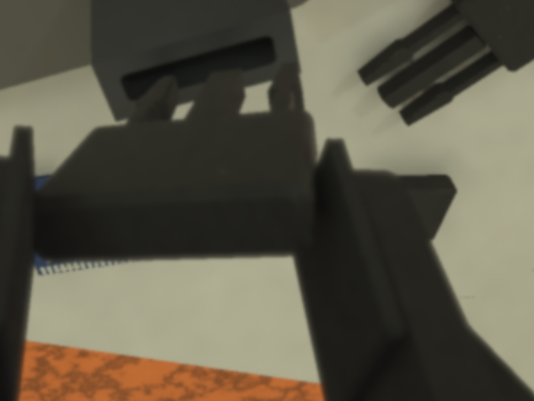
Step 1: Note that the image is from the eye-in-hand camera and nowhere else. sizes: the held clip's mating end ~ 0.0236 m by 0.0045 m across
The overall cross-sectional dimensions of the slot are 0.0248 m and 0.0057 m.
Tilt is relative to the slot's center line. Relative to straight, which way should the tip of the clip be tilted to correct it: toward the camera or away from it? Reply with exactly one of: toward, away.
toward
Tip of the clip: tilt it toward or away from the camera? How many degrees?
Toward, 24.3°
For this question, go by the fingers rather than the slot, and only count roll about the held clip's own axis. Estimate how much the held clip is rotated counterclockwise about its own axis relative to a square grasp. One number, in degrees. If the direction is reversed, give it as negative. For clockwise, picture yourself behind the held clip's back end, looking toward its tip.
14.5
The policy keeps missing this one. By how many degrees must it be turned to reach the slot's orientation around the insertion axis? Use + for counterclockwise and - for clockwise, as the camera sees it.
3.6°
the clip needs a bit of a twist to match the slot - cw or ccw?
ccw
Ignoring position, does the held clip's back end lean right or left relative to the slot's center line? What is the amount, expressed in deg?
left, 12.6°
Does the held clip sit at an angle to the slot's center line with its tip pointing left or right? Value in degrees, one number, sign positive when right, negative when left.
12.6
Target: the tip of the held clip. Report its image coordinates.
(229, 83)
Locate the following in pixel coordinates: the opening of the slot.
(198, 69)
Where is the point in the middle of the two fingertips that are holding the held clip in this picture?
(172, 186)
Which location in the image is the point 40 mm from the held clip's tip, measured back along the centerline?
(174, 197)
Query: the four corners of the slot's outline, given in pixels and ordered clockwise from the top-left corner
(118, 76), (272, 34), (277, 62), (128, 102)
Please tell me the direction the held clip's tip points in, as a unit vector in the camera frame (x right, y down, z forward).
[0.26, -0.35, 0.90]
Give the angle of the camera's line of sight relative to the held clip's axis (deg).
18.8°
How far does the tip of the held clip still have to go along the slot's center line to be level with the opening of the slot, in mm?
4.0 mm
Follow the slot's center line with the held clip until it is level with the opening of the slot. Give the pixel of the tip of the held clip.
(225, 67)
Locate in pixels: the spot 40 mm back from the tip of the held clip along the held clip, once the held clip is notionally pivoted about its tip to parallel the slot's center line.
(284, 304)
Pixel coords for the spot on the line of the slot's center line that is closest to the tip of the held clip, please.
(201, 85)
